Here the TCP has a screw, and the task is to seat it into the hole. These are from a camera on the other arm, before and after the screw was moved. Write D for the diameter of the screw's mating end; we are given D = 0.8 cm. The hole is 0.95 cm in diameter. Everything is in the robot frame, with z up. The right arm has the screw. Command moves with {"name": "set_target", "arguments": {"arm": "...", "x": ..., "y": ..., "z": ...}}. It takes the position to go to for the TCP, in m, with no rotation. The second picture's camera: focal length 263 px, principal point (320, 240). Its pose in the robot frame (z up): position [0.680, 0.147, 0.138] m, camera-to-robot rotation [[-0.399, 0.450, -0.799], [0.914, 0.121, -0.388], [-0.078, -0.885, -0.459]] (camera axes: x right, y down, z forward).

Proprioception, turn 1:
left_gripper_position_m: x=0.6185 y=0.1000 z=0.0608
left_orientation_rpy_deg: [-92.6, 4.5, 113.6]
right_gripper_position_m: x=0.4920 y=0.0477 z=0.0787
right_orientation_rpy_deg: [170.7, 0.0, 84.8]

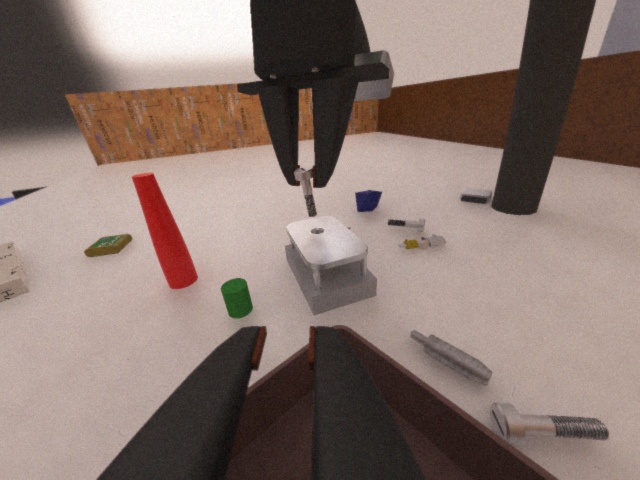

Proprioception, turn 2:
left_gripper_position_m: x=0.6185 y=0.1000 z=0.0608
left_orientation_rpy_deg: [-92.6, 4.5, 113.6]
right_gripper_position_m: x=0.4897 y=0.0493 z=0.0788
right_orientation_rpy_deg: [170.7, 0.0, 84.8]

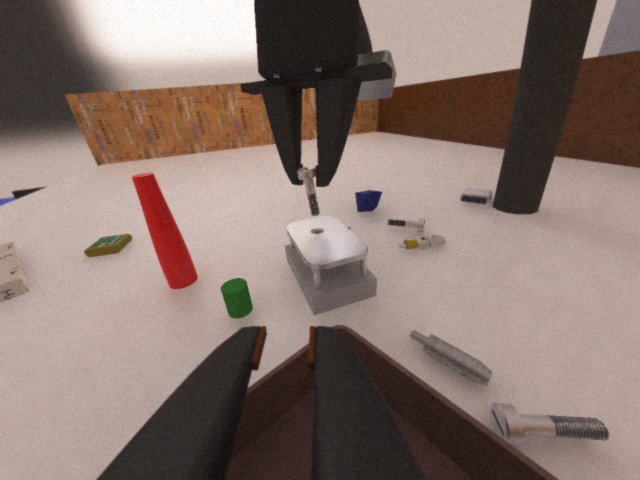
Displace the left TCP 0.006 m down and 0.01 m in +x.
{"name": "set_target", "arguments": {"arm": "left", "x": 0.6285, "y": 0.1000, "z": 0.0548}}

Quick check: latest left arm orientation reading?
[-92.6, 4.5, 113.6]

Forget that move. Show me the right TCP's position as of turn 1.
x=0.4920 y=0.0477 z=0.0787
